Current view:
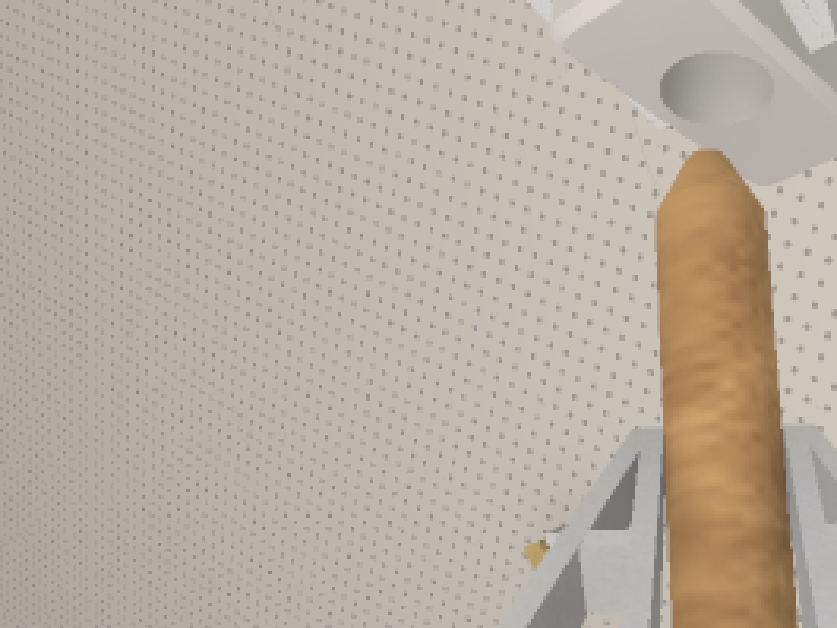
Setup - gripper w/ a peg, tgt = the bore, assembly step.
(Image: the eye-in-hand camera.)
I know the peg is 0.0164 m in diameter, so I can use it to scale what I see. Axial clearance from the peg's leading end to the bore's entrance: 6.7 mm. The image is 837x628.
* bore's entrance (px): [716, 90]
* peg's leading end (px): [706, 161]
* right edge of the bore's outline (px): [774, 89]
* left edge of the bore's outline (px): [659, 91]
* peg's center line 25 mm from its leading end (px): [715, 311]
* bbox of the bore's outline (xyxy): [659, 51, 774, 125]
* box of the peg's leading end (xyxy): [686, 149, 727, 173]
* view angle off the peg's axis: 56°
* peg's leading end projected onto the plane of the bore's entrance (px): [705, 123]
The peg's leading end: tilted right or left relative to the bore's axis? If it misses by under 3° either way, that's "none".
none
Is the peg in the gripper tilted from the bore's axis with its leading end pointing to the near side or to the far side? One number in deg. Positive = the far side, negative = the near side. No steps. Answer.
1
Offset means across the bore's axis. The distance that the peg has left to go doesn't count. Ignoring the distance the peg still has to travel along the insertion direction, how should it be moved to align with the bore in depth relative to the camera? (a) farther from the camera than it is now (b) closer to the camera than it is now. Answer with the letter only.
b
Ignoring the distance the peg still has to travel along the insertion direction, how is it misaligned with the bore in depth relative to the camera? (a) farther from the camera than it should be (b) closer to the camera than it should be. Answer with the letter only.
a
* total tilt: 2°
